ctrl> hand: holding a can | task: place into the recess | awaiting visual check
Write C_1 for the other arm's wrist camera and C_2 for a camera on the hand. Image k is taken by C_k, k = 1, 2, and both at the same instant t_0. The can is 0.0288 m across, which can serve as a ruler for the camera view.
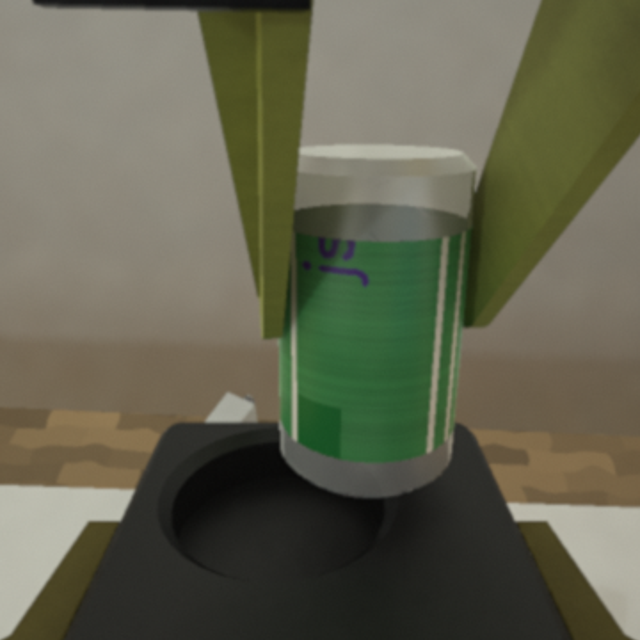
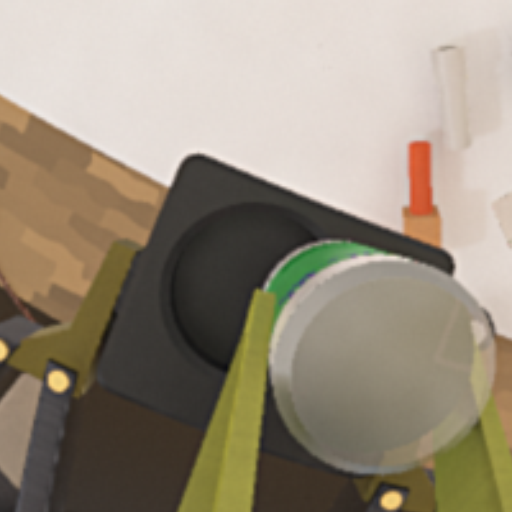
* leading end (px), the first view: [364, 451]
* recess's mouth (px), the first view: [279, 489]
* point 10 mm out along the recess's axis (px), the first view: [277, 438]
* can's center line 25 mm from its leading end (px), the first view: [369, 314]
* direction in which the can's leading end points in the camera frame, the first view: [-0.01, 0.95, 0.32]
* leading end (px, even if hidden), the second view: [332, 311]
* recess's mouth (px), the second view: [256, 298]
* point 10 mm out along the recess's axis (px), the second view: [257, 305]
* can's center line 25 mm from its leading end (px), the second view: [354, 335]
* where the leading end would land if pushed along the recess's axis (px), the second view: [328, 307]
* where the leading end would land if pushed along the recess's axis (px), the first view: [363, 476]
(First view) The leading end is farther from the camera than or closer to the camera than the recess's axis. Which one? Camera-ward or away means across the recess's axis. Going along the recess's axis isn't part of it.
farther
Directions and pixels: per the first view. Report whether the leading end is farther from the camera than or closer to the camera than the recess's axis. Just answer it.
farther
